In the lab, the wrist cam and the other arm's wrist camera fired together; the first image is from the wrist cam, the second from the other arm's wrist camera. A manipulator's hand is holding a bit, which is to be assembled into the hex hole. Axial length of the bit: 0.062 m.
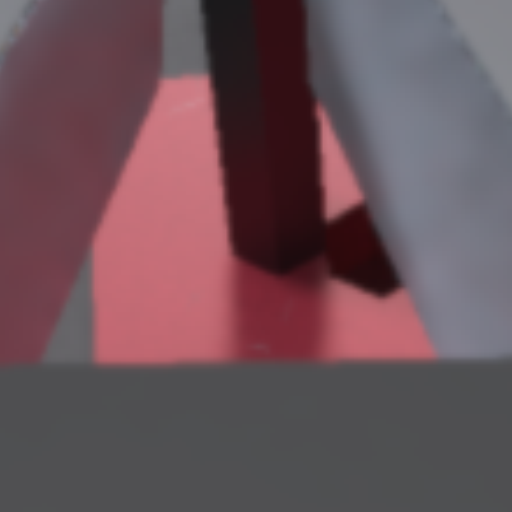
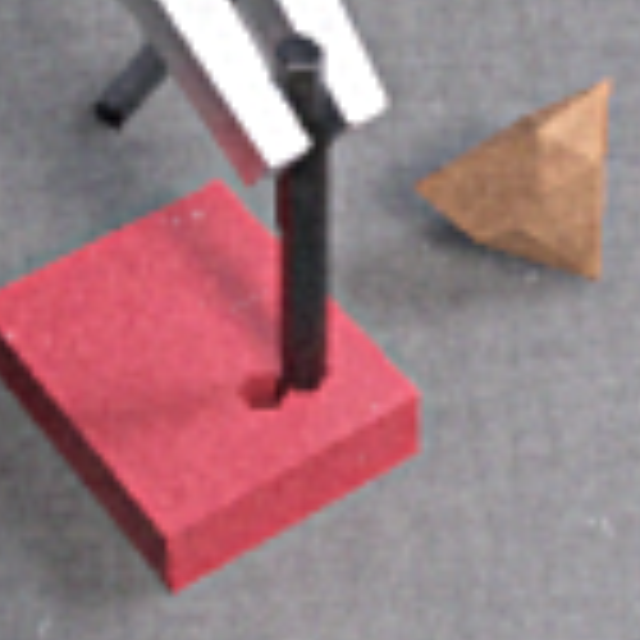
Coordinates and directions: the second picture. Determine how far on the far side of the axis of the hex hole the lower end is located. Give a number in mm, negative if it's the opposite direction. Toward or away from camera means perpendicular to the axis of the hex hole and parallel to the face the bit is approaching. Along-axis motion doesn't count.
2.2

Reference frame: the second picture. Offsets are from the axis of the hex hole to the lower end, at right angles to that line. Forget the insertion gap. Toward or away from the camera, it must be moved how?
Toward the camera

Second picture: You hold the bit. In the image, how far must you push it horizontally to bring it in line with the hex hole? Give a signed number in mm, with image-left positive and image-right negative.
+5.7 mm

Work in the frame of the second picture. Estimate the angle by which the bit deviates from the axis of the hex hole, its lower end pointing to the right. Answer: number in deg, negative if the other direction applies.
0
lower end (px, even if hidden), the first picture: (278, 231)
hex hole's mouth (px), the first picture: (378, 245)
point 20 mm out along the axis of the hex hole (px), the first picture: (371, 75)
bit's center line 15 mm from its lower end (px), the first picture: (266, 106)
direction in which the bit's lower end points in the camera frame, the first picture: [0.03, 0.57, 0.82]
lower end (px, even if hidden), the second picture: (304, 377)
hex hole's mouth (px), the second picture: (263, 391)
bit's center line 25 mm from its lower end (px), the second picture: (303, 255)
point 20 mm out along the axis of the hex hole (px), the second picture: (260, 295)
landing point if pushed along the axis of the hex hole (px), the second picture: (304, 378)
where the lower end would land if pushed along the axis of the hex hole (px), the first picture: (278, 233)

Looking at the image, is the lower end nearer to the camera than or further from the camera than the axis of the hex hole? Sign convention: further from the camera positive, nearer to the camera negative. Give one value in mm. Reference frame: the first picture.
1.3
